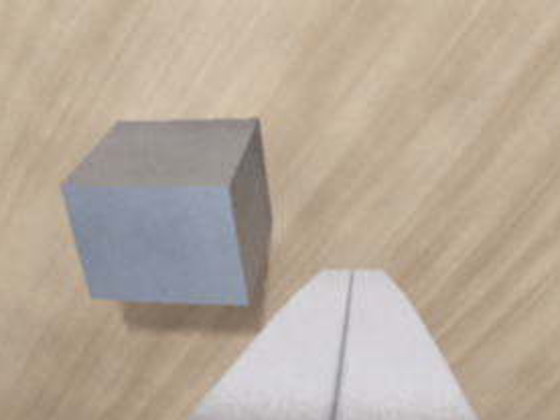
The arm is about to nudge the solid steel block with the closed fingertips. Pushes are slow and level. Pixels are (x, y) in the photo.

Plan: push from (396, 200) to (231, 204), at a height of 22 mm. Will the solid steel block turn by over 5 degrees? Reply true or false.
false
